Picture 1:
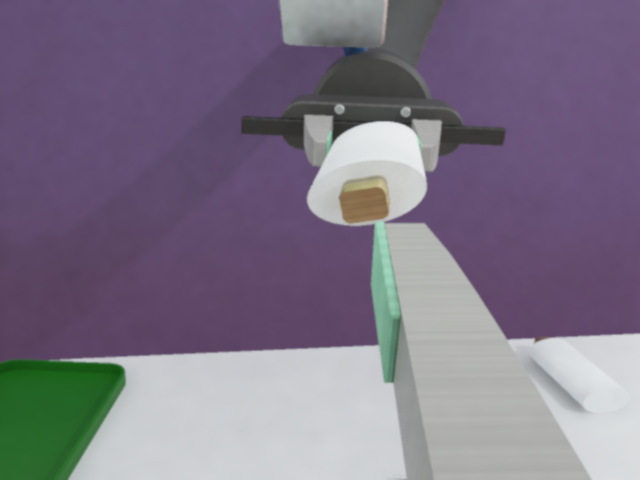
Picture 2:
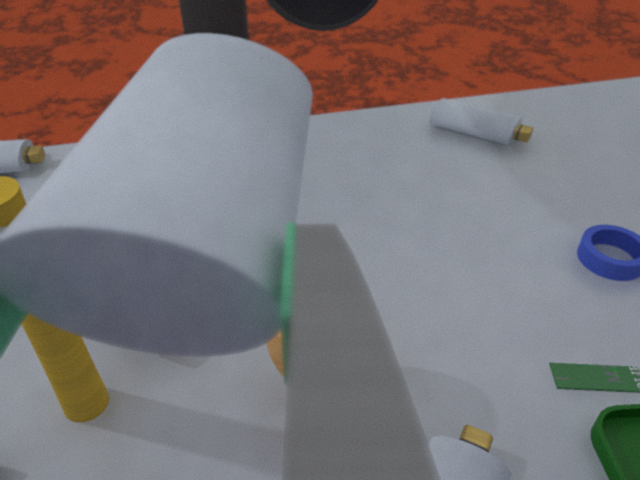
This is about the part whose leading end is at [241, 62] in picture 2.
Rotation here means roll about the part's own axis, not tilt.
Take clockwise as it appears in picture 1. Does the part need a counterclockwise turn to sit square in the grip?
No
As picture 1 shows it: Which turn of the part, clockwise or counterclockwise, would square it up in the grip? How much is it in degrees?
13° clockwise
